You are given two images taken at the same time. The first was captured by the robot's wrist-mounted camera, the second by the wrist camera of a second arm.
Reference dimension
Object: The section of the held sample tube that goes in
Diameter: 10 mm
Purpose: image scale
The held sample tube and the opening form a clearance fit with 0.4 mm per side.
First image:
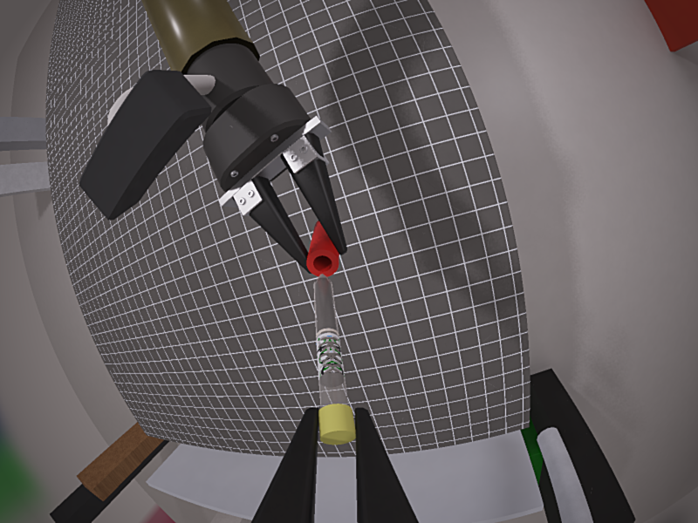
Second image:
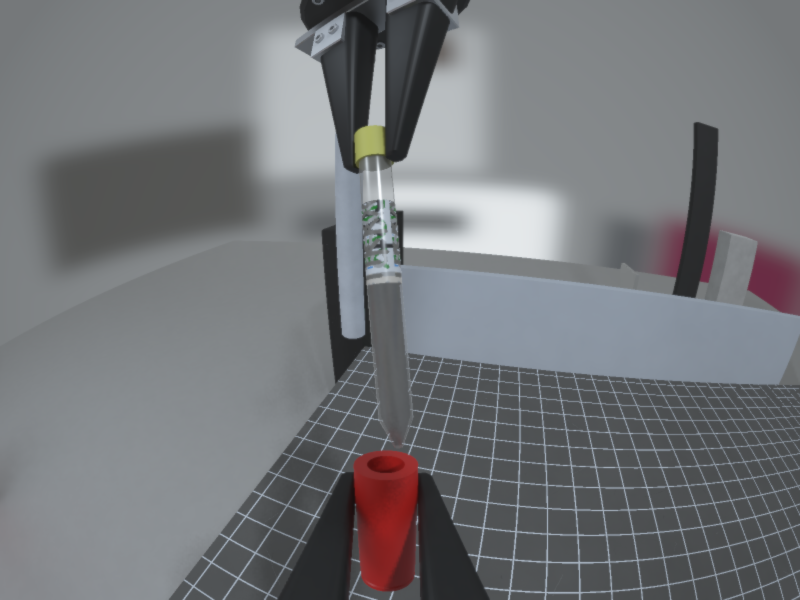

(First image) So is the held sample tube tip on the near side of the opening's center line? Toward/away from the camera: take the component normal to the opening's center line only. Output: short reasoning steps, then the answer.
The first image: tip at (322, 275), opening at (322, 263)
The second image: tip at (398, 446), opening at (385, 464)
Let g be the gap along the axis, d the offset away from the first image's camera, and s the offset to the right in the first image
s ≈ 0.6 mm
In the first image it looks 6.7 mm out along the axis: 0.53 g + 0.85 d = 6.7
In the second image it looks 5.1 mm out along the axis: 0.88 g + 0.32 d + 0.35 s = 5.1
Solving: g = 3.5 mm, d = 5.7 mm
So: no

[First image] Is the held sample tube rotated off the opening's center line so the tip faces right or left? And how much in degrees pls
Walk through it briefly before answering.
Tip at (322, 275)
50 mm back along its center line: (327, 340)
If it were straight, that would be at (314, 340)
The difference has a component of 13.0 px right
At about 2.33 px/mm, that's 13.0 / 2.33 = 5.6 mm
Its back end leans asin(5.6 / 50) = 6° that way, so its tip points left
So: 6° left
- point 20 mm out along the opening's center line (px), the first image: (320, 284)
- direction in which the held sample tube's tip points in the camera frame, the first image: [-0.12, -0.52, 0.84]
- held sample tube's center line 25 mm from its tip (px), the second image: (391, 363)
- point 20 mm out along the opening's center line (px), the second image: (385, 398)
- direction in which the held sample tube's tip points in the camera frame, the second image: [0.08, 0.99, -0.06]
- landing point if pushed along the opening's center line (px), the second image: (398, 457)
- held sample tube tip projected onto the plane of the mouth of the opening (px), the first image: (322, 272)

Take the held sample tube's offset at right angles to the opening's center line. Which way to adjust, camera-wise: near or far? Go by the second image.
Near.

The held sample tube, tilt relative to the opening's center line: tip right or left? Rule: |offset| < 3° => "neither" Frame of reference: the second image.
right
